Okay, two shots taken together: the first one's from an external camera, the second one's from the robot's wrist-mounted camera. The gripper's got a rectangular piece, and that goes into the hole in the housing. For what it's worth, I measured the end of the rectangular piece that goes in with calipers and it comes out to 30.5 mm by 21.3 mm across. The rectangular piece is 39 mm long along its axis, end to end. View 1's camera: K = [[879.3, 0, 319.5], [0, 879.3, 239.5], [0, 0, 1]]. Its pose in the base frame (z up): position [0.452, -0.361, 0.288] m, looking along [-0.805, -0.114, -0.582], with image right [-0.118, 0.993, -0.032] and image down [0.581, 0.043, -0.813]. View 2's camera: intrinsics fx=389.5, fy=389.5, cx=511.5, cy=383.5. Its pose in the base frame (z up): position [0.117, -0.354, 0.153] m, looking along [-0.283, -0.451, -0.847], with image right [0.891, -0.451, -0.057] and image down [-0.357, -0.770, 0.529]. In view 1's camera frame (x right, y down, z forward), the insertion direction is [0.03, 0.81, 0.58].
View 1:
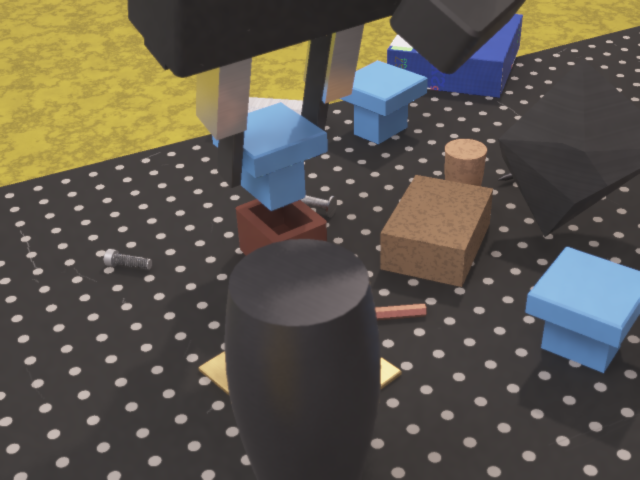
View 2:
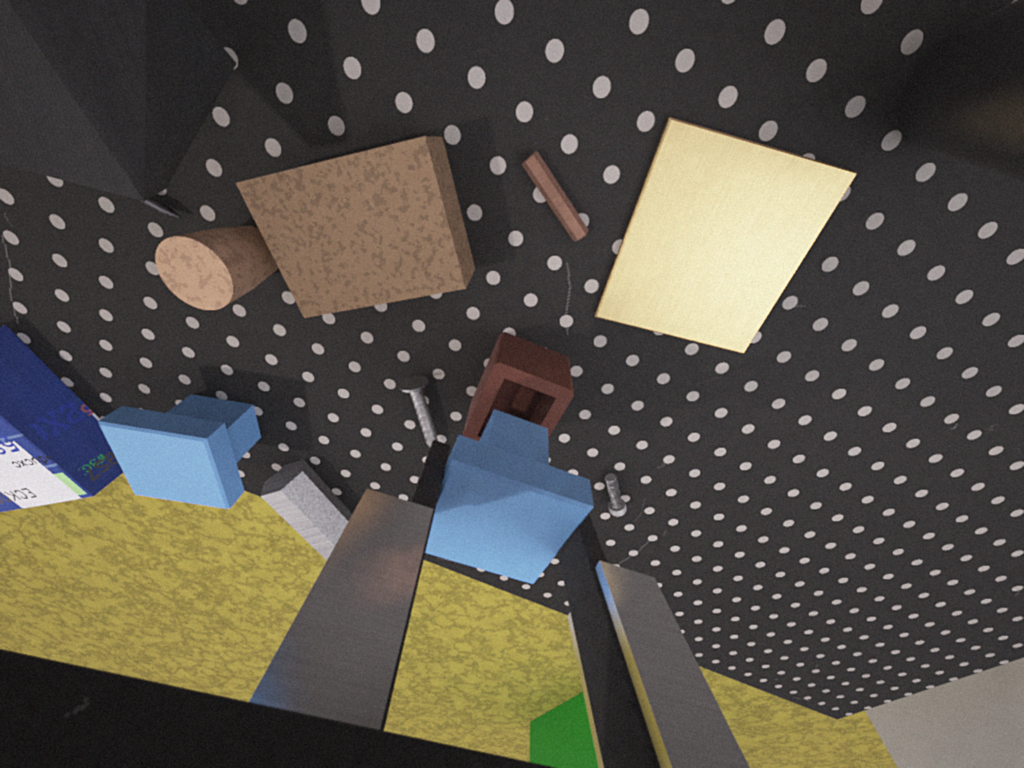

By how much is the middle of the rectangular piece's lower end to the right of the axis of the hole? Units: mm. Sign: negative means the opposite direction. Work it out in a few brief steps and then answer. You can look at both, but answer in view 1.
Leading end at (273, 193), hole at (280, 214)
Gap along the axis ≈ 10.0 mm
Pushed straight in, it lands at (274, 208)
Its miss has a component of 5.6 px to the left
Scale that way ≈ 1.87 px/mm
Offset = 5.6 / 1.87 = 3.0 mm
=> -3.0
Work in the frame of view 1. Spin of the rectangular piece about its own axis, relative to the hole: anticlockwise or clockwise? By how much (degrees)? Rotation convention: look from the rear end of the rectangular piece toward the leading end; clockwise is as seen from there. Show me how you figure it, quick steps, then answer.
Across its leading end, its midline runs from (257, 199) to (288, 187)
Matched to the hole, that would run from (257, 199) to (288, 187)
So it's rolled about 0°
=> 0°
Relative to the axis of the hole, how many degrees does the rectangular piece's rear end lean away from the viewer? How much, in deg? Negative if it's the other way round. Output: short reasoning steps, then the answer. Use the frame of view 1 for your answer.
If it were straight, the rectangular piece would be seen about 58° from end-on
It's seen about 58° from end-on
Its rear end leans 58 - 58 = 0°
=> 0
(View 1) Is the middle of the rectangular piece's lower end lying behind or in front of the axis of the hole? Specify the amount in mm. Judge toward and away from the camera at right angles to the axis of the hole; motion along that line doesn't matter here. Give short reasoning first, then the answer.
View 1: leading end at (273, 193), hole at (280, 214)
View 2: leading end at (506, 445), hole at (515, 417)
Let g be the gap along the axis, d the offset away from view 1's camera, and s the offset to the right in view 1
s ≈ -3.0 mm
In view 1 it looks 11.7 mm out along the axis: 0.83 g + 0.56 d = 11.7
In view 2 it looks -2.5 mm across the axis (right is positive): -0.75 d - 0.67 s = -2.5
Solving: g = 10.0 mm, d = 6.0 mm
=> 6.0 mm behind
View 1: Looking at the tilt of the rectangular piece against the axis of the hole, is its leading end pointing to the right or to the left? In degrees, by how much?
0°
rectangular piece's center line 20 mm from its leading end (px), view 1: (270, 160)
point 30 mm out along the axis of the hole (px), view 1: (277, 166)
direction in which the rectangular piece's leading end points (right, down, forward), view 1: [0.03, 0.81, 0.58]
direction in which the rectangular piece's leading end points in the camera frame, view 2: [0.06, -0.53, 0.85]
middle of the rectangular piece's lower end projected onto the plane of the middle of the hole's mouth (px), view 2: (508, 429)
